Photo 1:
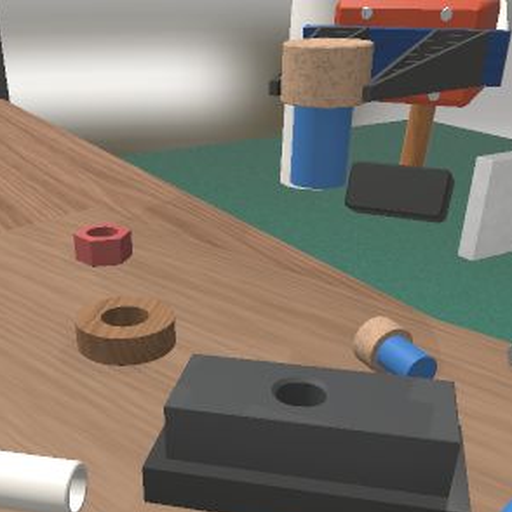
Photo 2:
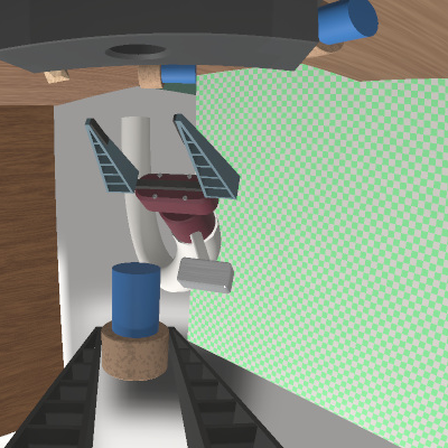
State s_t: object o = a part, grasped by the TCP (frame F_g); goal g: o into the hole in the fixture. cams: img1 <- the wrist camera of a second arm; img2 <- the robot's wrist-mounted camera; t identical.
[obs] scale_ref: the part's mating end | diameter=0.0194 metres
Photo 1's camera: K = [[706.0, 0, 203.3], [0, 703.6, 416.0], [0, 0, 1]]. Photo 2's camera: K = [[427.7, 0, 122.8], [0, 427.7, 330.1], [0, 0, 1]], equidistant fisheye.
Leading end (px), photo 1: (317, 181)
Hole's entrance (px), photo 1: (301, 391)
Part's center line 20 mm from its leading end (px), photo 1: (322, 120)
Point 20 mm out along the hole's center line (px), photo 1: (304, 348)
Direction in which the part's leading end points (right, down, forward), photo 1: [0.01, 0.84, 0.54]
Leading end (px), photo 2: (136, 267)
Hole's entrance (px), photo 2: (138, 52)
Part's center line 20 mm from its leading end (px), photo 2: (135, 315)
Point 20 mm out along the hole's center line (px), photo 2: (137, 102)
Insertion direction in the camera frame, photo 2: [0.00, -0.92, -0.39]
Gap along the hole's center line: 85 mm
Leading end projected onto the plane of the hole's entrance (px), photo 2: (137, 52)
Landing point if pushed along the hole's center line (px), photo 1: (301, 390)
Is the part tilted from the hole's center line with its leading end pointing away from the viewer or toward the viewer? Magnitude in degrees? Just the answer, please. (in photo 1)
0°
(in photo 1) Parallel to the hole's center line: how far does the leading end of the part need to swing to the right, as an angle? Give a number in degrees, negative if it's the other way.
0
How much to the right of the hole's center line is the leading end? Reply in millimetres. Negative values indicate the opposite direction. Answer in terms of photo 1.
0
